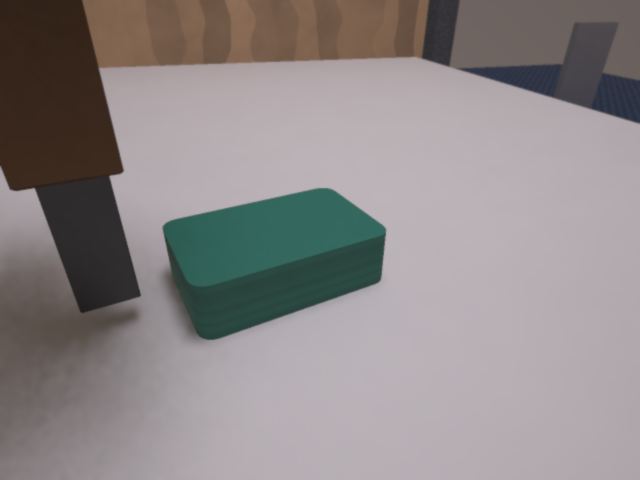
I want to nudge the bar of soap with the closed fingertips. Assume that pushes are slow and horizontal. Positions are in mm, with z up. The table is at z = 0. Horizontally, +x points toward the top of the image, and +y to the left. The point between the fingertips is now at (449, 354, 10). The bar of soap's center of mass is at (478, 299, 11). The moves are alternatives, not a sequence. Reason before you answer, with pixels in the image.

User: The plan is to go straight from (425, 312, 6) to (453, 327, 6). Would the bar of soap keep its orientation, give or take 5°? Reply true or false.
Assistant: Center of mass: (275, 251)
Path: (217, 361) to (191, 302)
Looking along the push, its line passes 37 mm left of the center of mass.
Pushing on the left turns it clockwise.
Answer: false

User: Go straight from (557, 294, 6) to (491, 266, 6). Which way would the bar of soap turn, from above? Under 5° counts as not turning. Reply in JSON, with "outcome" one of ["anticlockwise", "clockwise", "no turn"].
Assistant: Center of mass: (275, 251)
Path: (297, 186) to (352, 247)
Looking along the push, its line passes 35 mm left of the center of mass.
Pushing on the left turns it clockwise.
Answer: {"outcome": "clockwise"}

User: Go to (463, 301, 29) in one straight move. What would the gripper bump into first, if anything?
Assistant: Path of the gripper's tip: (111, 300) to (264, 234)
Height above the table: 10 mm to 29 mm
After 16 mm, a finger hits the bar of soap at (179, 260).
Answer: The bar of soap
